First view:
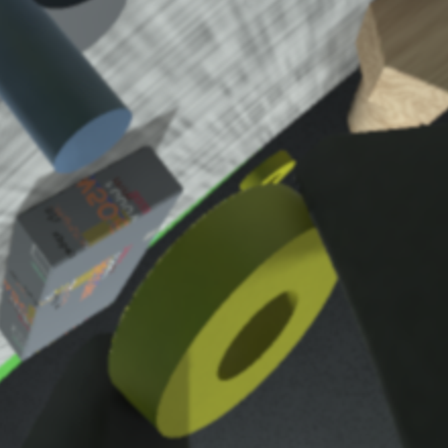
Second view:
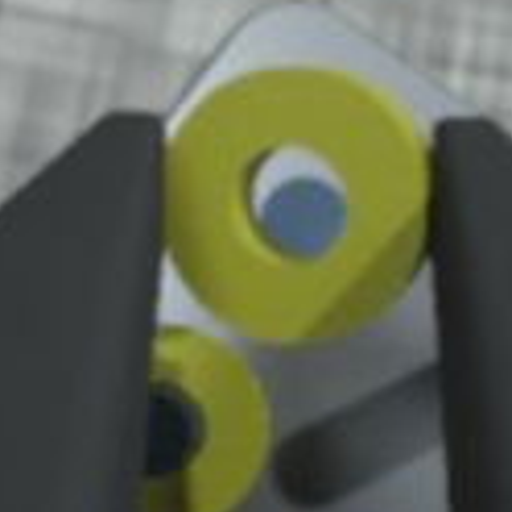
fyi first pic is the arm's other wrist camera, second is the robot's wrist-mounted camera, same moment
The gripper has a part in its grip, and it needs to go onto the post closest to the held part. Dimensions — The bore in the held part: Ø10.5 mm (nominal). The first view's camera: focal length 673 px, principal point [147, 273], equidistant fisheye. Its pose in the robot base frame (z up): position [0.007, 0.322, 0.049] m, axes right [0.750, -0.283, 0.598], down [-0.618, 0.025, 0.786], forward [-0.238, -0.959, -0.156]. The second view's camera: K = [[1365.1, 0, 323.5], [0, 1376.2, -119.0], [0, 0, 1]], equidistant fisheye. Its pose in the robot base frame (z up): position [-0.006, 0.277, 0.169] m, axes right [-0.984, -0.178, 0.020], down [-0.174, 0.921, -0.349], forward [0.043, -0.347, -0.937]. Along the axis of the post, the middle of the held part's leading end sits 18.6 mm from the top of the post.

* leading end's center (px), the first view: [208, 292]
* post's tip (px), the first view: [93, 141]
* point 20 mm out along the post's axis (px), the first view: [219, 303]
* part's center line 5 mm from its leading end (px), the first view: [247, 326]
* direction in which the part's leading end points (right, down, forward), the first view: [-0.66, -0.60, 0.46]
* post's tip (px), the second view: [304, 221]
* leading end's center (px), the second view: [308, 199]
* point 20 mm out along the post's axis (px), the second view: [306, 197]
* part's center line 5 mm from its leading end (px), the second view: [292, 204]
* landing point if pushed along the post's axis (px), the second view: [306, 221]
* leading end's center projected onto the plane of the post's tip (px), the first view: [92, 143]

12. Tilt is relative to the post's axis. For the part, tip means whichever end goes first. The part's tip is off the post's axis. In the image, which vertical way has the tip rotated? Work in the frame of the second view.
Up

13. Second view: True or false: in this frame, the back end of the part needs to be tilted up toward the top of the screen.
True

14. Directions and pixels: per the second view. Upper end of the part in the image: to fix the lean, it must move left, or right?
right

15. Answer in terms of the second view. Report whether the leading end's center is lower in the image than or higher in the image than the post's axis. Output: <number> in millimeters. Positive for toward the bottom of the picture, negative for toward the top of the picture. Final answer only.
0.0

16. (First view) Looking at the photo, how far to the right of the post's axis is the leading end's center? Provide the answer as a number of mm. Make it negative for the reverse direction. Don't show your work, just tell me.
-0.2
